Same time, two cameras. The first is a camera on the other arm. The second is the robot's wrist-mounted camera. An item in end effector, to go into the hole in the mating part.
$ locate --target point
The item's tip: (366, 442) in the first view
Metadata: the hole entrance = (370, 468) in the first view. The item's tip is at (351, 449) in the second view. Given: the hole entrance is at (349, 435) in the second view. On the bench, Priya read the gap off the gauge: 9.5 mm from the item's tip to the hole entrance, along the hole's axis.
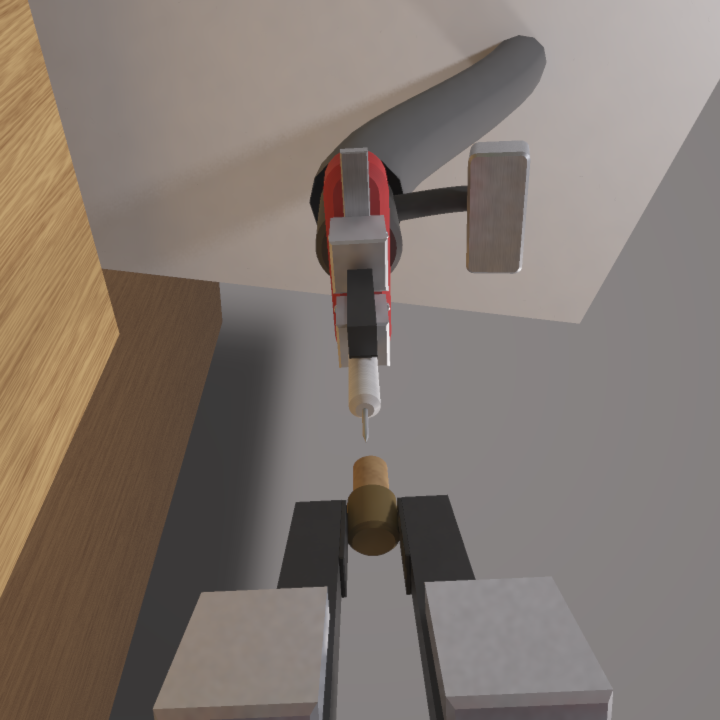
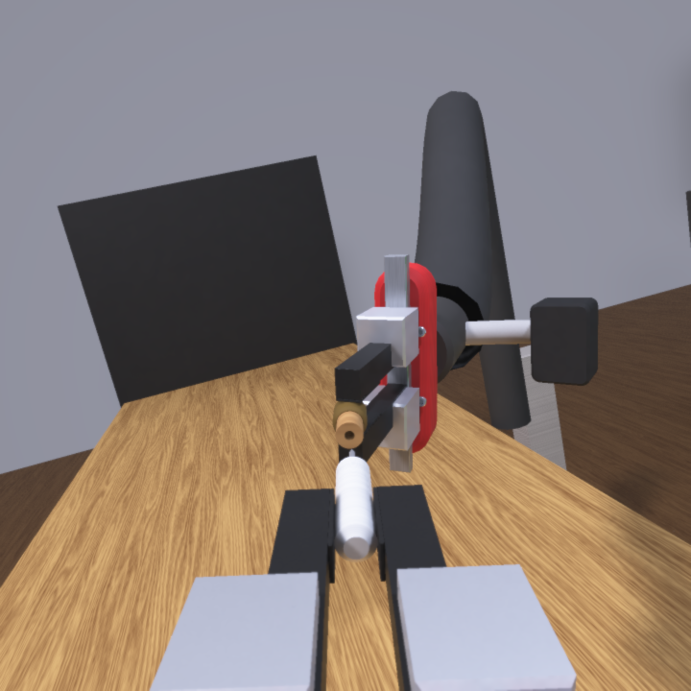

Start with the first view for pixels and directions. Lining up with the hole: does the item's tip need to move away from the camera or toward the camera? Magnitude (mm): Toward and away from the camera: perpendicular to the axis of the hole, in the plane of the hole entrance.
Away, 0.8 mm

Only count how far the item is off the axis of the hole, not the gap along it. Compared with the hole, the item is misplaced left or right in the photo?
Left

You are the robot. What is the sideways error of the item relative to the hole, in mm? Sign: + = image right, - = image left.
-0.7 mm

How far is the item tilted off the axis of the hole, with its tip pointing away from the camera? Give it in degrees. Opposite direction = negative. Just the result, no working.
+1
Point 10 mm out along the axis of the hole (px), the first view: (368, 443)
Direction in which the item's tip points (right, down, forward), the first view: [0.01, 0.57, -0.82]
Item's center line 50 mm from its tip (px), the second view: (355, 541)
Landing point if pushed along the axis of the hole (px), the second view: (352, 437)
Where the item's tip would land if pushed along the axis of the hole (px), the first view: (367, 466)
